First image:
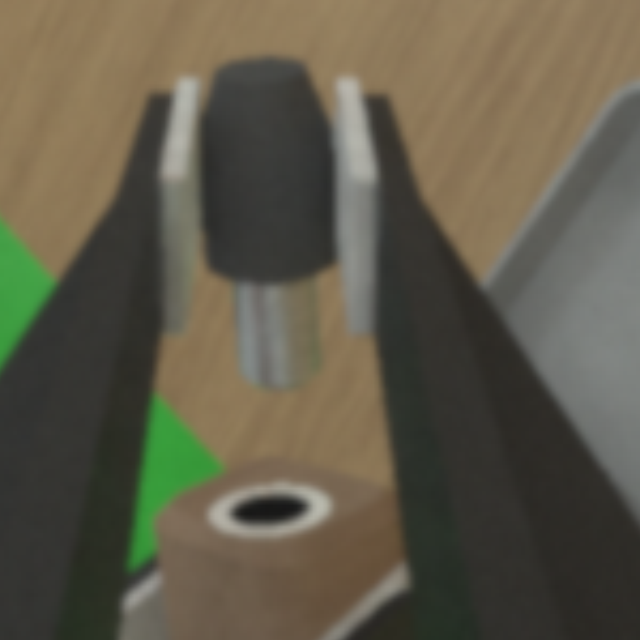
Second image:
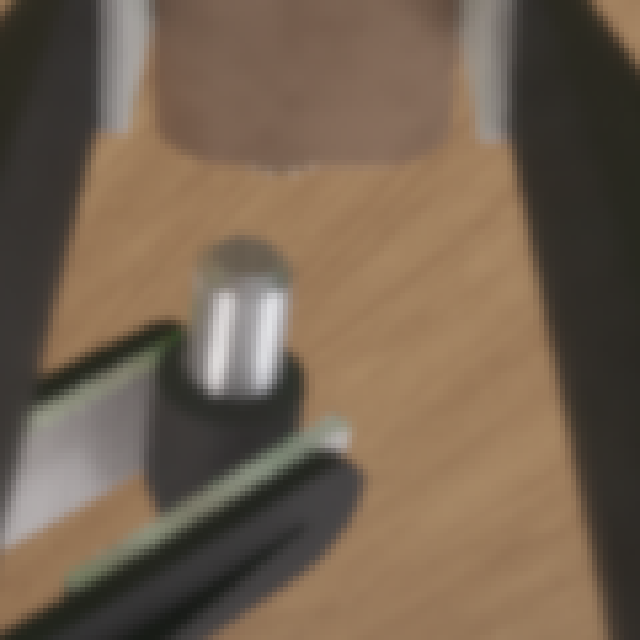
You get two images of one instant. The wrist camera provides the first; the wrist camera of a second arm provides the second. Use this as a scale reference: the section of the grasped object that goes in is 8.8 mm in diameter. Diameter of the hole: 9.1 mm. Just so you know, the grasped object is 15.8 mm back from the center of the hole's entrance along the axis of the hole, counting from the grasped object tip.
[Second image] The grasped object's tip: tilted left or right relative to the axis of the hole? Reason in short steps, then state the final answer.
Tip at x=246, y=256
20 mm back along its center line: x=224, y=423
If it were straight, that would be at x=246, y=415
The difference has a component of 22.3 px left
At about 10.73 px/mm, that's 22.3 / 10.73 = 2.1 mm
Its rear end leans asin(2.1 / 20) = 6° that way, so its tip points right
Final answer: right
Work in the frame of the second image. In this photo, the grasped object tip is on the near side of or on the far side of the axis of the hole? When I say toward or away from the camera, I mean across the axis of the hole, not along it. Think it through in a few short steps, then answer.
The second image: tip at x=246, y=256, hole at x=279, y=122
The first image: tip at x=281, y=378, hole at x=269, y=510
Let g be the gap along the axis, d the offset away from the second image's camera, and s the offset to the right in the second image
s ≈ -2.8 mm
In the second image it looks 11.9 mm out along the axis: 0.8 g - 0.6 d - 0.01 s = 11.9
In the first image it looks 13.8 mm out along the axis: 0.91 g + 0.28 d + 0.31 s = 13.8
Solving: g = 15.7 mm, d = 1.2 mm
Final answer: far side
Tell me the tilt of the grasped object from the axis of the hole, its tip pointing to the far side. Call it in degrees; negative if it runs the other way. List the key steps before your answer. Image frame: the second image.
Tip at x=246, y=256
20 mm back along its center line: x=224, y=423
If it were straight, that would be at x=246, y=415
The difference has a component of 8.8 px to the near side
At about 7.47 px/mm, that's 8.8 / 7.47 = 1.2 mm
Its rear end leans asin(1.2 / 20) = 3° that way, so its tip points to the far side
Final answer: 3
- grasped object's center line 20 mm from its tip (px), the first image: x=269, y=202
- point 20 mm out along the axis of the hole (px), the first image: x=251, y=339
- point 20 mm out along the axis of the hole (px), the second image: x=277, y=301
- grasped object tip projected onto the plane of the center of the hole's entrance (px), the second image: x=246, y=113
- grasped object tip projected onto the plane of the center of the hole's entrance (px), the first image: x=295, y=512
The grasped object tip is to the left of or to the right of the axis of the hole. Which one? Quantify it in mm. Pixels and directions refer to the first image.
2.7 mm right
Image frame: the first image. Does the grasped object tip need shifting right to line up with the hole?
no
